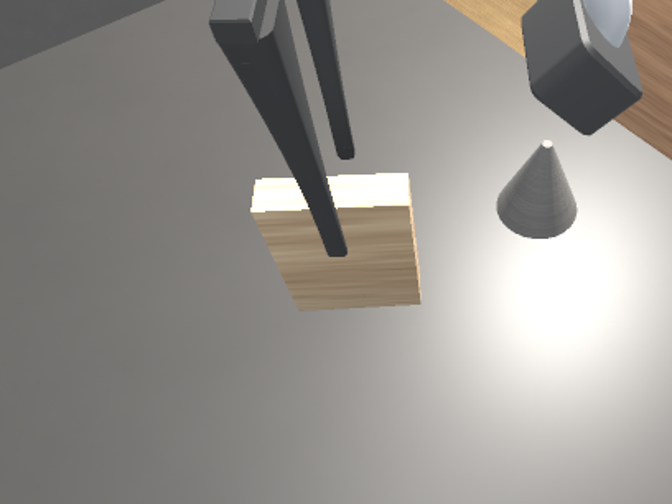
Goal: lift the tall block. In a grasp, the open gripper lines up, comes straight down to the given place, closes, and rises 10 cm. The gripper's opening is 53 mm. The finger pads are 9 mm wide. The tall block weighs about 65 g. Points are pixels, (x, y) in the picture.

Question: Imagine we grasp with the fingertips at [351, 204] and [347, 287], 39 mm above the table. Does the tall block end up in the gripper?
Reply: Yes
